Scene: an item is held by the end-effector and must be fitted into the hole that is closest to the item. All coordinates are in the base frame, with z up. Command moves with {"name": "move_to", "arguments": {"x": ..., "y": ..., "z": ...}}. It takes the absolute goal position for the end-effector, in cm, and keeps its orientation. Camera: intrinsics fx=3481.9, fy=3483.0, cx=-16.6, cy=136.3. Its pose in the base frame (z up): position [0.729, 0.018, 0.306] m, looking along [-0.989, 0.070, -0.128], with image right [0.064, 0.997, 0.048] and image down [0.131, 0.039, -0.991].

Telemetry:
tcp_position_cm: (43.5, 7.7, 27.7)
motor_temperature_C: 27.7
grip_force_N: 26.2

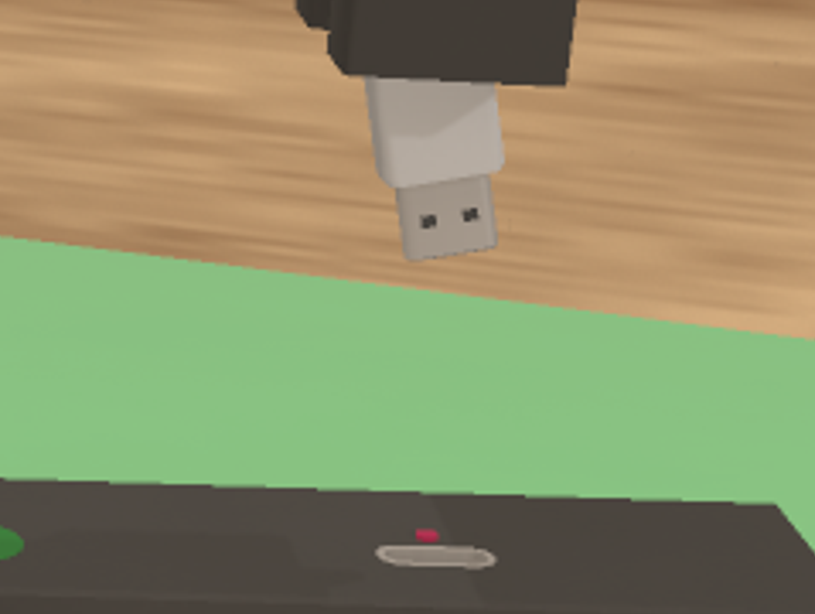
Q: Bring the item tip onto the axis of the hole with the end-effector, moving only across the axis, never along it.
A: {"name": "move_to", "arguments": {"x": 44.1, "y": 7.7, "z": 27.6}}
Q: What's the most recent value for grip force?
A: 26.2 N
